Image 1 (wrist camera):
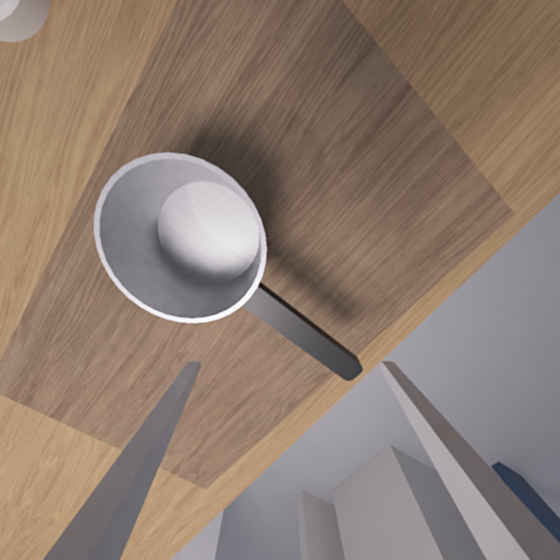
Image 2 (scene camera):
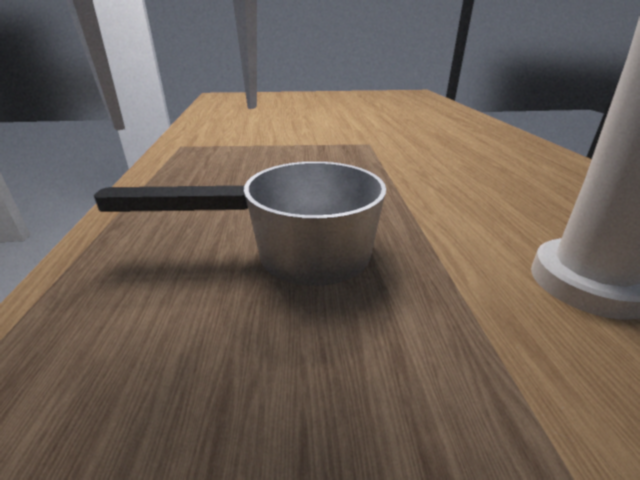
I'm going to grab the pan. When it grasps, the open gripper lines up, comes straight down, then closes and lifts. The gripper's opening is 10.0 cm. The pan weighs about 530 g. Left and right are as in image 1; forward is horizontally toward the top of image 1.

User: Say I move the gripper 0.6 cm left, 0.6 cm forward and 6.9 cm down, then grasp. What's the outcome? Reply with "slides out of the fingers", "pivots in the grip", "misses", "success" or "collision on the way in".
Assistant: pivots in the grip

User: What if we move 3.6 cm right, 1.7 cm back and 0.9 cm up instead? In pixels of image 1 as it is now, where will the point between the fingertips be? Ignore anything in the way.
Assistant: [357, 399]
